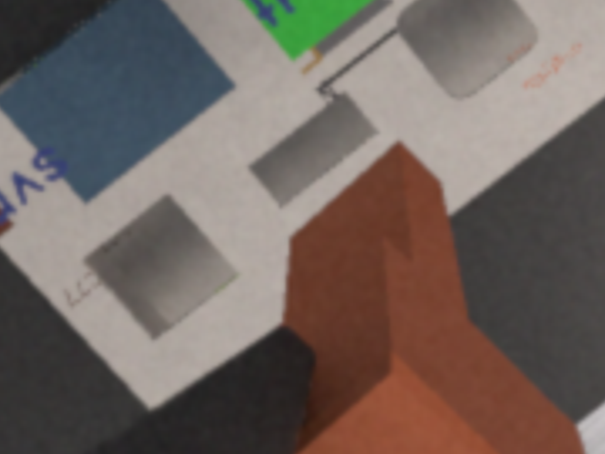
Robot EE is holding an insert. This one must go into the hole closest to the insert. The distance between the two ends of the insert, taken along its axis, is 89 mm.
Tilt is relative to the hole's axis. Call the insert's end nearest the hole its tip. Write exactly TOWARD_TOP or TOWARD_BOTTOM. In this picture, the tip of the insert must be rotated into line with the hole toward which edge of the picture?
TOWARD_BOTTOM
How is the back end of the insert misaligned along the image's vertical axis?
Tilted down
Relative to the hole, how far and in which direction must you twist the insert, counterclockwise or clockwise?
Twist it 5° clockwise.
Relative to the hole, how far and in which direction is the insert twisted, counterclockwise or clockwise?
It's twisted 5° counterclockwise.
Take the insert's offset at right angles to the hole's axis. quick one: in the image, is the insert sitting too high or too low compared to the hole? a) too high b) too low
a
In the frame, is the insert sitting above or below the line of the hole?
Above
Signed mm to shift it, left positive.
8.1 mm
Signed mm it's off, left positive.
-8.1 mm
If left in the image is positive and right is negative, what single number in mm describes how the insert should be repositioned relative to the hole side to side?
+8.1 mm
